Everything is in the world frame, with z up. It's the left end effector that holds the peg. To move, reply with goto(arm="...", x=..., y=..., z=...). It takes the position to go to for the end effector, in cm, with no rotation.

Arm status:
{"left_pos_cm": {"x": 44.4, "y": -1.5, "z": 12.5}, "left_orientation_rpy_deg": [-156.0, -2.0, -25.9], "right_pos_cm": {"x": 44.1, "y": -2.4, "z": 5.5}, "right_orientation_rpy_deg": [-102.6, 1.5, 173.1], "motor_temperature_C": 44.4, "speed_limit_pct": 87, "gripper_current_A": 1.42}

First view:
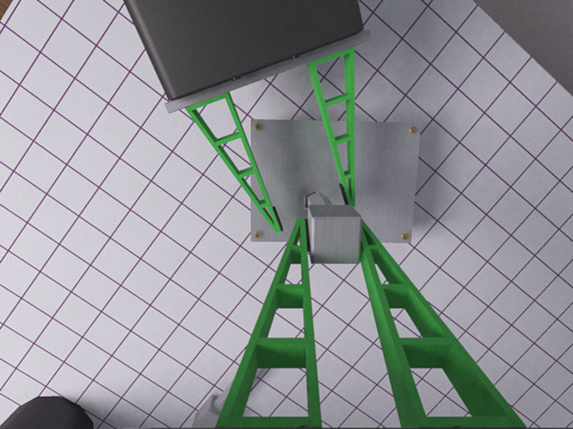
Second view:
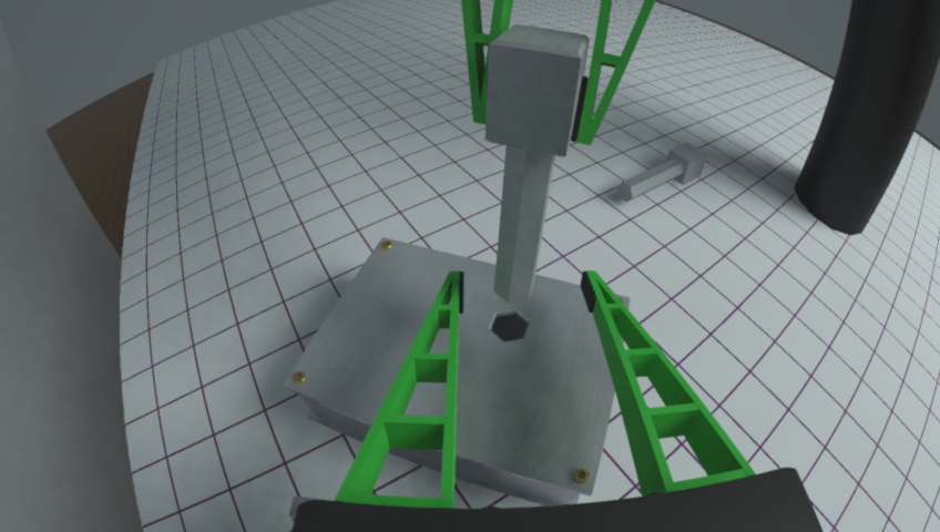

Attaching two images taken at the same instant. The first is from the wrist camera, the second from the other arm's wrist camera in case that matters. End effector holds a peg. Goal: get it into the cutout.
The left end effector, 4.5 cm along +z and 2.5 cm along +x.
goto(arm="left", x=46.9, y=-1.5, z=17.0)

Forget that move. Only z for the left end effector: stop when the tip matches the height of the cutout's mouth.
goto(arm="left", x=44.4, y=-1.5, z=9.6)
